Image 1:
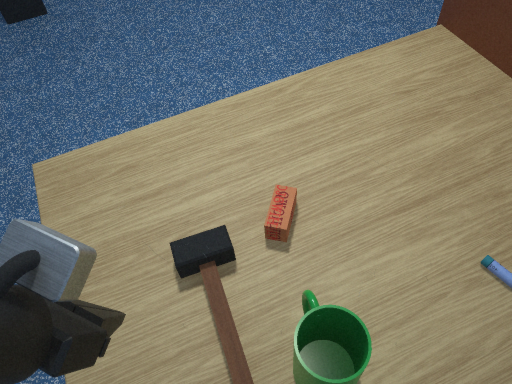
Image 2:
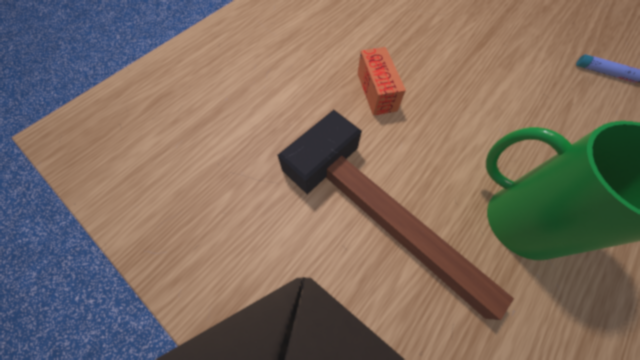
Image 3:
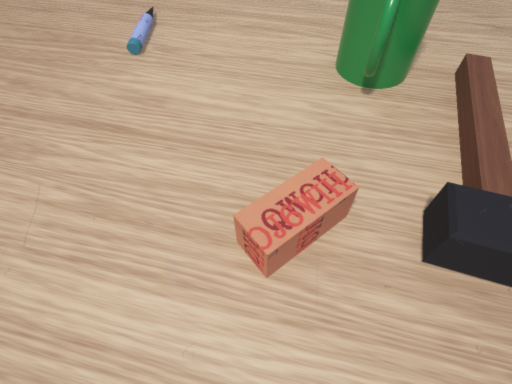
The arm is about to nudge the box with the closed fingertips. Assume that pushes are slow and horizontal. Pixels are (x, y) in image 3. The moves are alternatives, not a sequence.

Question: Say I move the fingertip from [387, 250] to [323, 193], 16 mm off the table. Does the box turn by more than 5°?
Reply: Yes

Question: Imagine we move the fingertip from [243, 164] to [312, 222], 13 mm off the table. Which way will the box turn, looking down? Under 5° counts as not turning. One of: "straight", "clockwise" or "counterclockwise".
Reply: clockwise

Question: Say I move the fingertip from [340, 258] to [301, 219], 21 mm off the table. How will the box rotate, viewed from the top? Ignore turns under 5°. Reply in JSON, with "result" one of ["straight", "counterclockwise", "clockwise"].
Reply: {"result": "straight"}

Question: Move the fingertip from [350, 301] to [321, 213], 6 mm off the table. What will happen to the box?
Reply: It slides, and turns counterclockwise by about 30° (seen from above).
